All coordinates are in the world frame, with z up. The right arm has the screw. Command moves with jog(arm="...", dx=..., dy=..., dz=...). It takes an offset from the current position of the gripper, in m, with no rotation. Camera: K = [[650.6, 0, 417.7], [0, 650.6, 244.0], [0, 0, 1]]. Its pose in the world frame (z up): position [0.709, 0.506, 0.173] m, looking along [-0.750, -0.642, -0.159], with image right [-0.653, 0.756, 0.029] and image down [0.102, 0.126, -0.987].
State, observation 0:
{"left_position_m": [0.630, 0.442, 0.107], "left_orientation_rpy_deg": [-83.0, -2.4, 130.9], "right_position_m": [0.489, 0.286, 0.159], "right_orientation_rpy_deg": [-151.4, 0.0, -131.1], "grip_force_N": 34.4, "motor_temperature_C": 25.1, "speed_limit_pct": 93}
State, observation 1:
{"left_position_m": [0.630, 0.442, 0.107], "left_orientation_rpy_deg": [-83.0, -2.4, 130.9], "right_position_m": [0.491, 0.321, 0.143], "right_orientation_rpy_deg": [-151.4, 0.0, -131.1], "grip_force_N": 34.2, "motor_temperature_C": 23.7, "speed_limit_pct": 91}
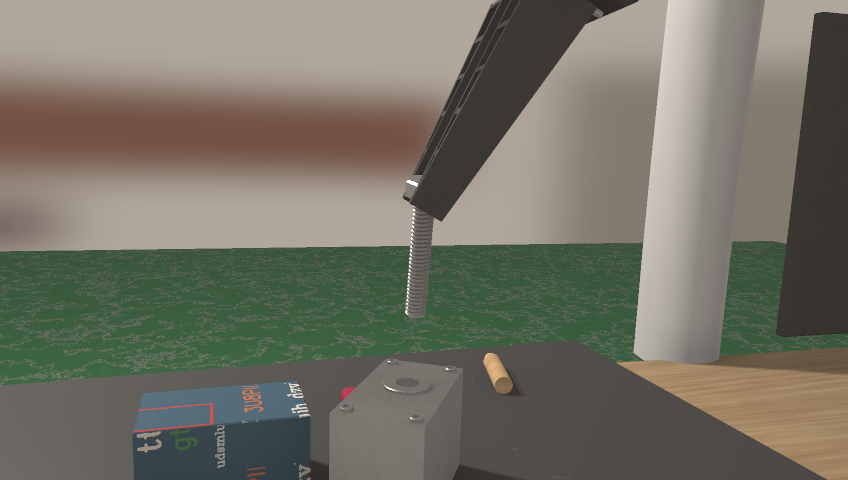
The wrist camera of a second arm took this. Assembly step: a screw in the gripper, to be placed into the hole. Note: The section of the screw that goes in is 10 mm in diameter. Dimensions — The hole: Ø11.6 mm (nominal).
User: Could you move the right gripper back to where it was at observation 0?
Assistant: jog(arm="right", dx=-0.002, dy=-0.035, dz=0.016)
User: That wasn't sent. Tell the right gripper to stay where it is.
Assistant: jog(arm="right", dx=0.000, dy=0.000, dz=0.000)
